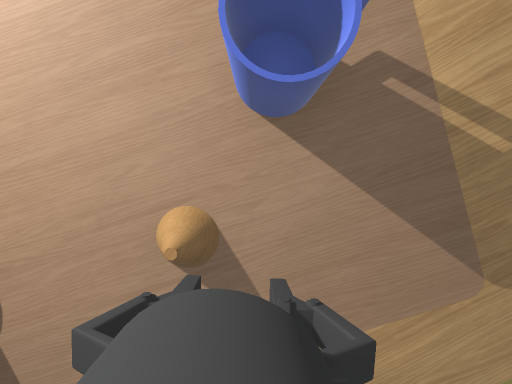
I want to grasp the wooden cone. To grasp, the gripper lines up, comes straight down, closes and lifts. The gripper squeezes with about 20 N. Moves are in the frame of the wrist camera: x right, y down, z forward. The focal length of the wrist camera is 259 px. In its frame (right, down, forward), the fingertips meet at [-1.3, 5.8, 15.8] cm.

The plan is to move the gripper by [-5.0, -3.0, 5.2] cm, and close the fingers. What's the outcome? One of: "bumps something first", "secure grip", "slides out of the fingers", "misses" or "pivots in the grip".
slides out of the fingers
